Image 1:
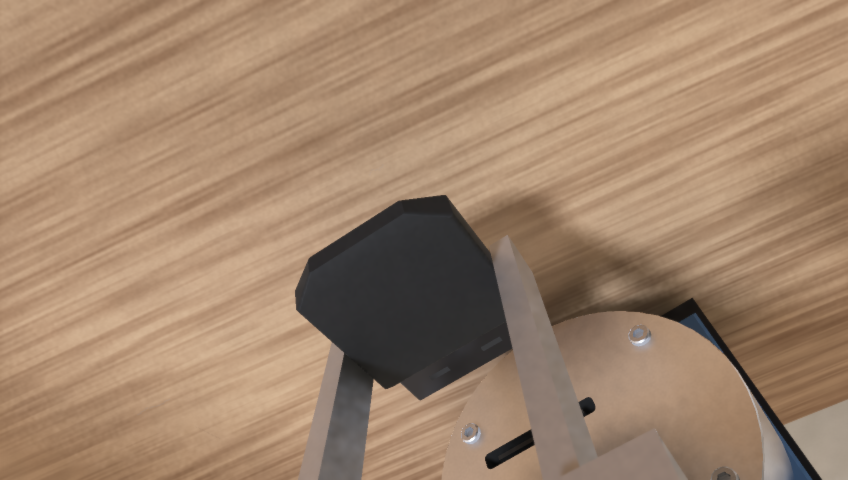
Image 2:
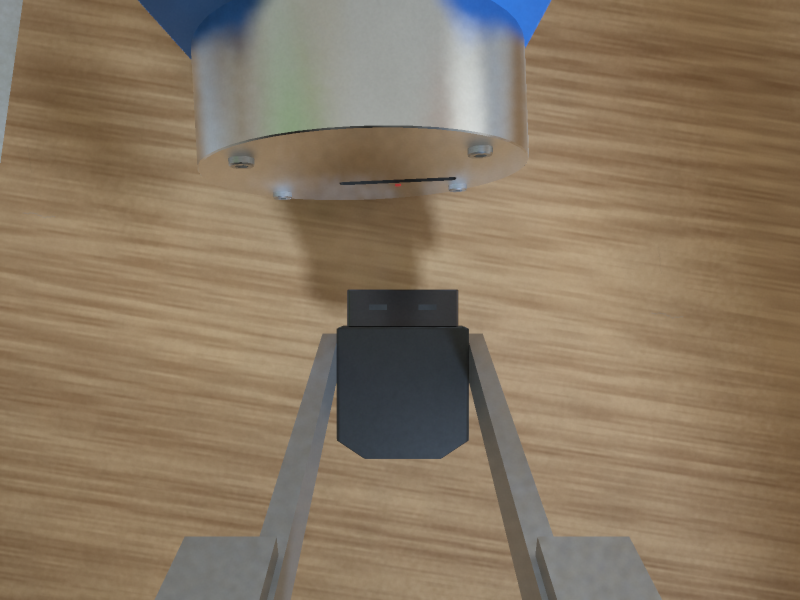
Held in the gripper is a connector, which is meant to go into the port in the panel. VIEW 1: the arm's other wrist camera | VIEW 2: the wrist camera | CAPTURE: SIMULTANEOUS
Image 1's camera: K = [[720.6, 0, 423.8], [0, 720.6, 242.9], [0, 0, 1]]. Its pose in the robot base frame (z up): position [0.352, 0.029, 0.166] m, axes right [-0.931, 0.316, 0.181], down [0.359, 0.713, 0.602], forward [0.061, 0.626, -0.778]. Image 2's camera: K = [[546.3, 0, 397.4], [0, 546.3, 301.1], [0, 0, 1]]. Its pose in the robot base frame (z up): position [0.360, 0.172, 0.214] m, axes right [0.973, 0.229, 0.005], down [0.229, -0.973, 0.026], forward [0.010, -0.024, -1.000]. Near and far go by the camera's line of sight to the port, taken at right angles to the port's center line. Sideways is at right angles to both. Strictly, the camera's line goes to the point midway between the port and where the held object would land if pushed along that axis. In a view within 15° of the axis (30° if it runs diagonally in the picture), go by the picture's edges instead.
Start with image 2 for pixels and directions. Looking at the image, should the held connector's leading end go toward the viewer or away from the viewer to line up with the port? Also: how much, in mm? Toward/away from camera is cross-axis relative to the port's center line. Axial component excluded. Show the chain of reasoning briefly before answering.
Image 2: tip at (402, 289), port at (398, 181)
Image 1: tip at (473, 363), port at (538, 433)
Let g be the gap along the axis, d the offset away from image 2's camera, and s the offset to the right in image 2
s ≈ -0.1 mm
In image 2 it looks 33.3 mm out along the axis: 0.98 g + 0.19 d = 33.3
In image 1 it looks 23.5 mm out along the axis: 0.61 g + 0.74 d + 0.29 s = 23.5
Solving: g = 33.1 mm, d = 4.5 mm
So: Toward, 4.5 mm
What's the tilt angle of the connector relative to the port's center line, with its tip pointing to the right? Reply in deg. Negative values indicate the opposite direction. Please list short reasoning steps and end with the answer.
Tip at (402, 289)
50 mm back along its center line: (402, 447)
If it were straight, that would be at (409, 446)
The difference has a component of 7.2 px to the left
At about 3.15 px/mm, that's 7.2 / 3.15 = 2.3 mm
Its tail end leans asin(2.3 / 50) = 3° that way, so its tip points to the right
So: +3
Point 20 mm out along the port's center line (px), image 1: (503, 400)
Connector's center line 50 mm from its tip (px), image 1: (362, 244)
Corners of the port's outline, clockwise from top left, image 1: (483, 456), (590, 395), (597, 409), (488, 471)
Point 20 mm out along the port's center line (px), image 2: (400, 246)
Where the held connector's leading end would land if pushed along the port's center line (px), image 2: (397, 183)
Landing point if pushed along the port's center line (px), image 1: (534, 420)
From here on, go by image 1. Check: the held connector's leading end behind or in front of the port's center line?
Behind
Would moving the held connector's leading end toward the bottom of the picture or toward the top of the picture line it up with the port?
Down
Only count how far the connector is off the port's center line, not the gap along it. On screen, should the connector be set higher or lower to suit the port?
lower
